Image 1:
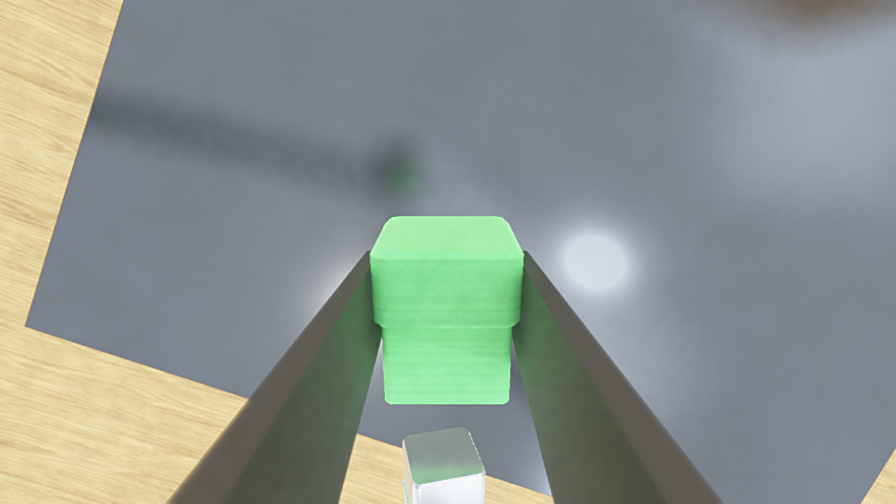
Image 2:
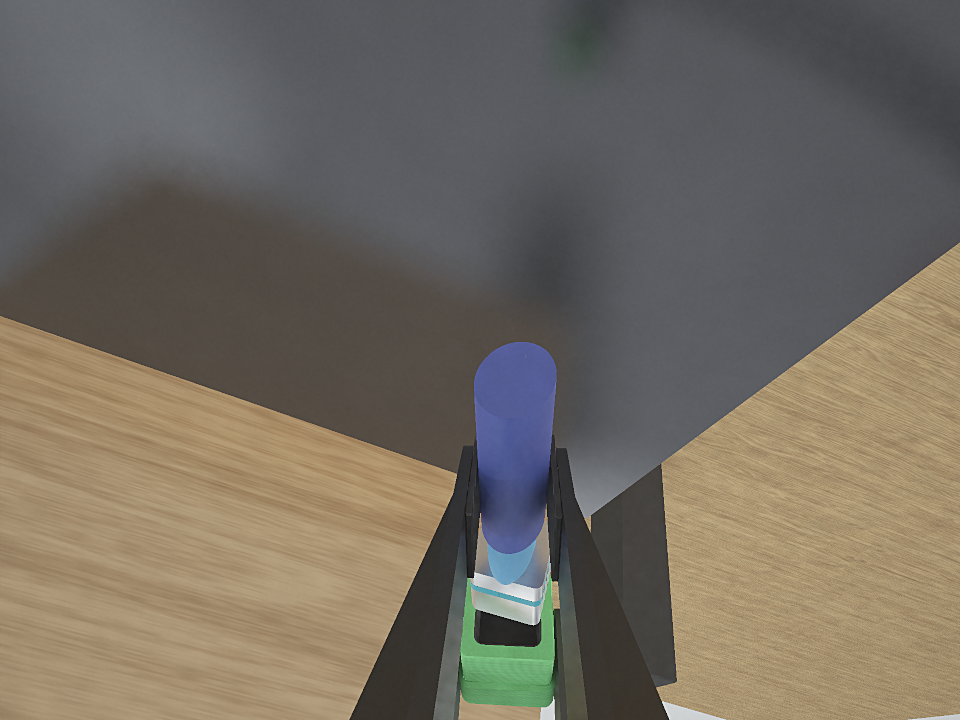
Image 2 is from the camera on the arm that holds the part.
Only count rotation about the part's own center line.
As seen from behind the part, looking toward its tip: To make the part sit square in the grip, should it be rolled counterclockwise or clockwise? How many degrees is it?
Counterclockwise, 13°

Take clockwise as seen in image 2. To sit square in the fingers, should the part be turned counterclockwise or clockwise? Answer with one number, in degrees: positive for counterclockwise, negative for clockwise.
13

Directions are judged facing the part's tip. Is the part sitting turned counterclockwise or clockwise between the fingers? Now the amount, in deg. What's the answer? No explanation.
Counterclockwise, 13°

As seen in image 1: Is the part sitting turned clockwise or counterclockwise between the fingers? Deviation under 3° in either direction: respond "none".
Counterclockwise
